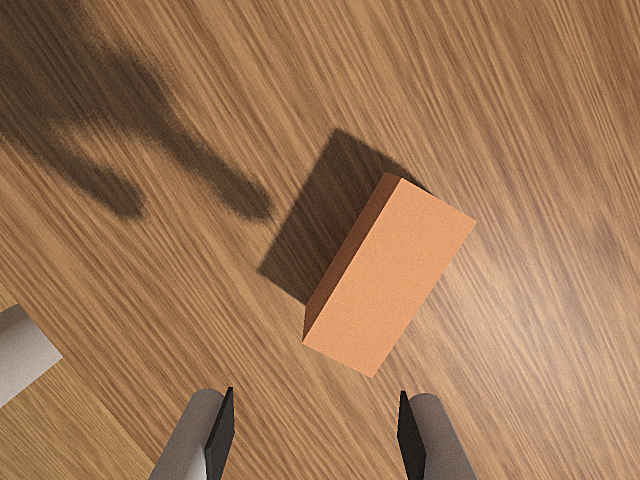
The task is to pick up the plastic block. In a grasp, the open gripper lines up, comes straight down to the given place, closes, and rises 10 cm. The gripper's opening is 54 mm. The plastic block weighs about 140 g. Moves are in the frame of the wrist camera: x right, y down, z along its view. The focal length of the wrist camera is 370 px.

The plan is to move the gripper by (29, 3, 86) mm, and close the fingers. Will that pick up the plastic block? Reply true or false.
false

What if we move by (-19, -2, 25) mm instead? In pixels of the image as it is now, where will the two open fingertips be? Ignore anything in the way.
(200, 375) and (336, 378)

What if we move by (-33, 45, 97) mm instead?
(216, 410) and (308, 412)

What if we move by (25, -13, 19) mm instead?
(312, 351) and (454, 354)

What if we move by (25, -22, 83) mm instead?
(314, 301) and (411, 303)

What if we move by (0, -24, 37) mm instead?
(254, 314) and (380, 316)

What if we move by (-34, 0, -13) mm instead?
(108, 429) and (292, 433)

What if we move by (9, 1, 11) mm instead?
(266, 400) and (417, 403)
